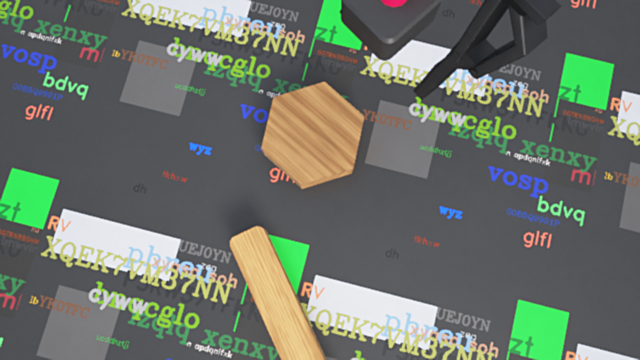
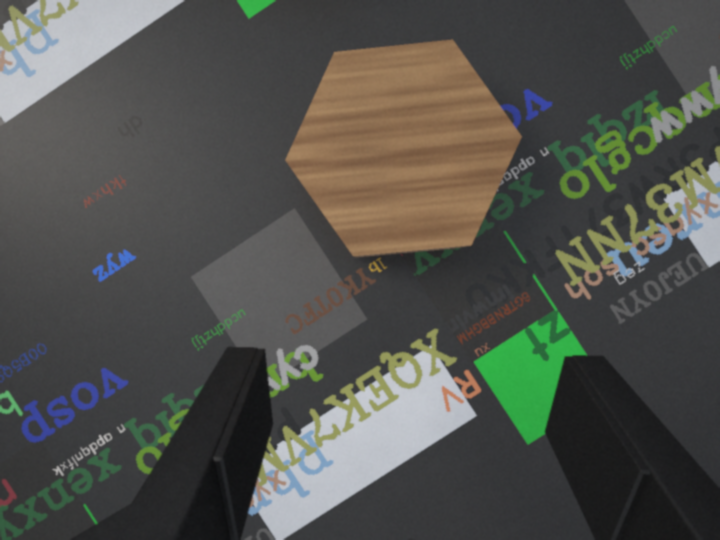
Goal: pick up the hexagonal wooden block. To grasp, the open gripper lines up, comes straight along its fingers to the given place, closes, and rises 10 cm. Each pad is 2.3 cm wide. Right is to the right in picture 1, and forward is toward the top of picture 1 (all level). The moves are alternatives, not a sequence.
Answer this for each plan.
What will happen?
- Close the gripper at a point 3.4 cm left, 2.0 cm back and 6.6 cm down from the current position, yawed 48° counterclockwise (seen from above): A finger hits the hexagonal wooden block on the way in.
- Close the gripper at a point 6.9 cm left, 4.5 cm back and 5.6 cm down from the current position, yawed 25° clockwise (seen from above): A finger hits the hexagonal wooden block on the way in.
